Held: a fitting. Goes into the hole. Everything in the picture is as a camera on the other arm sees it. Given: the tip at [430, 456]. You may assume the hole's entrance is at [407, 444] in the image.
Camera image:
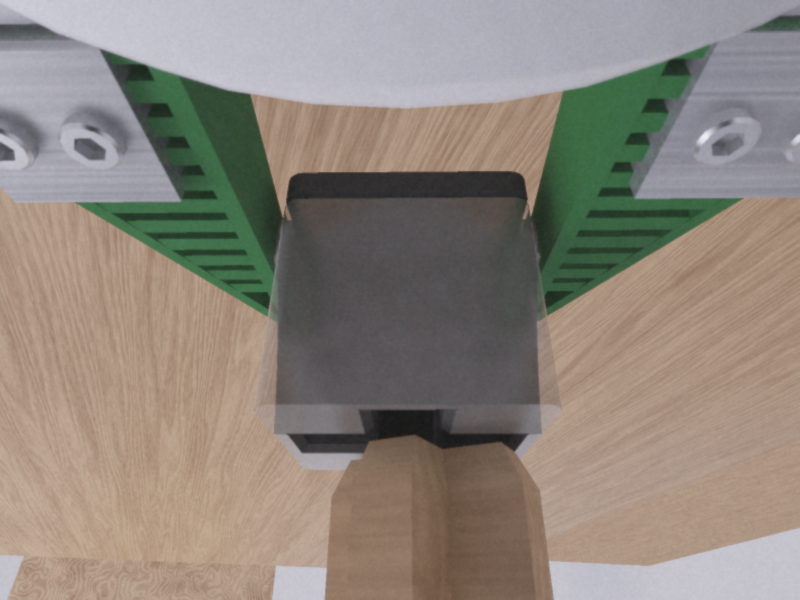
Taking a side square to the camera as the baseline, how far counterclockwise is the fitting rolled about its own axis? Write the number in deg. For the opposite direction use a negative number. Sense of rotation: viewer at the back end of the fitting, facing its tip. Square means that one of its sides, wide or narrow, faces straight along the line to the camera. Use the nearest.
25

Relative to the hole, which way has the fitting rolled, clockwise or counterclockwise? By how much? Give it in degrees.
Counterclockwise, 27°

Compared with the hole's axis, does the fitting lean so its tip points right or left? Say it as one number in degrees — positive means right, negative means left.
0

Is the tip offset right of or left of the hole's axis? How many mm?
Right, 3.0 mm

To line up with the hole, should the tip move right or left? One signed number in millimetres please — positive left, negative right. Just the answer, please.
3.0

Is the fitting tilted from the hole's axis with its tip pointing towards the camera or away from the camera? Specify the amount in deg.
0°

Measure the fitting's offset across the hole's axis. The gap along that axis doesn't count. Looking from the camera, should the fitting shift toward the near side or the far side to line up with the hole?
Near side

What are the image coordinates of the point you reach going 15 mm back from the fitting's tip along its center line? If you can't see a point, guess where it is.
[434, 588]

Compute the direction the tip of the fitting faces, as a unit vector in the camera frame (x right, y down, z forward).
[0.00, -0.86, 0.50]

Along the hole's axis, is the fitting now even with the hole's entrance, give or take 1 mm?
Yes

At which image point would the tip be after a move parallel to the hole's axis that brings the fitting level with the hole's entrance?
[430, 452]

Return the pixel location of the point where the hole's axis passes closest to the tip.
[407, 448]
